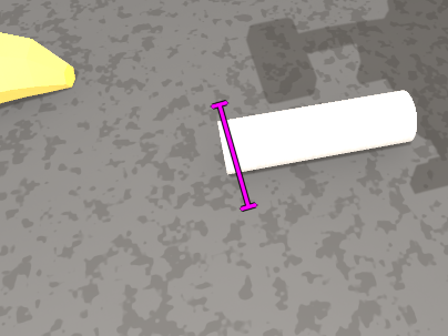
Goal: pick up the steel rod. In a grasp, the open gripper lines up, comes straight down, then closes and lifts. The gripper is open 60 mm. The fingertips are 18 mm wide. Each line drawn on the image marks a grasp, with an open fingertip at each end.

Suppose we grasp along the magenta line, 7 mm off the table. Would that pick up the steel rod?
Yes
